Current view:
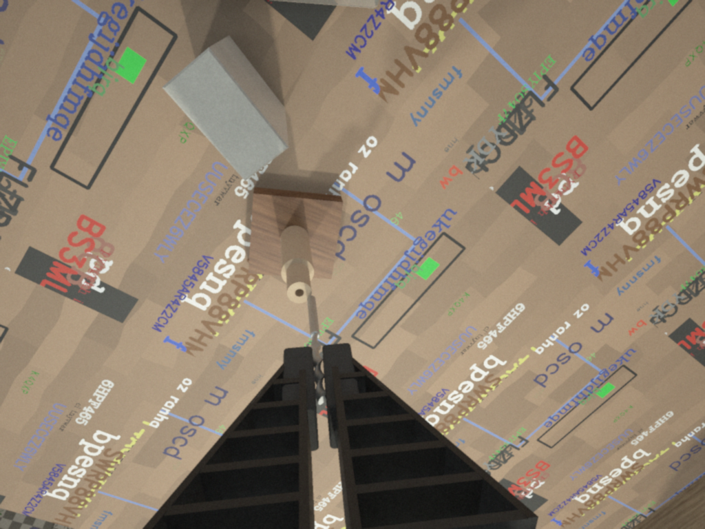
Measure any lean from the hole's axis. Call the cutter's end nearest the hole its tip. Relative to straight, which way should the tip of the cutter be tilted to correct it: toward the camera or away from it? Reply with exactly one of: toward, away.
toward

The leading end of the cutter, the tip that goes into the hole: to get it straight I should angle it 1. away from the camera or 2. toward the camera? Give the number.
2

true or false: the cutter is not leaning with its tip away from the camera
false

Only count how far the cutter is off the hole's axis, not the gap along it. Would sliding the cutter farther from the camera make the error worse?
Yes

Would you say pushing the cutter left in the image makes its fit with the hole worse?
No

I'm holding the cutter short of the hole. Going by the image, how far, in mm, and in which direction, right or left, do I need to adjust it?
4.3 mm, left

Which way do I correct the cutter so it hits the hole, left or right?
left
